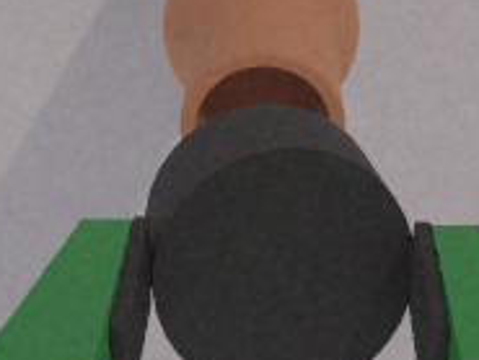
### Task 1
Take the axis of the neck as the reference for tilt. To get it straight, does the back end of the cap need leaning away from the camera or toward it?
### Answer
Away from the camera
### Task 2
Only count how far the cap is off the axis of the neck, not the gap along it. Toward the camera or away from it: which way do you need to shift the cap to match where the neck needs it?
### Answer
Toward
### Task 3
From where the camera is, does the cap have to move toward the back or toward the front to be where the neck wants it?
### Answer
front
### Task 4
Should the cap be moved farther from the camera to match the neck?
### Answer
No
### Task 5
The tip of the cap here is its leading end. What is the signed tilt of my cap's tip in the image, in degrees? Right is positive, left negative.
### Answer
-8°
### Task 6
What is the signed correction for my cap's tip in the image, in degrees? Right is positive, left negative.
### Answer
8°
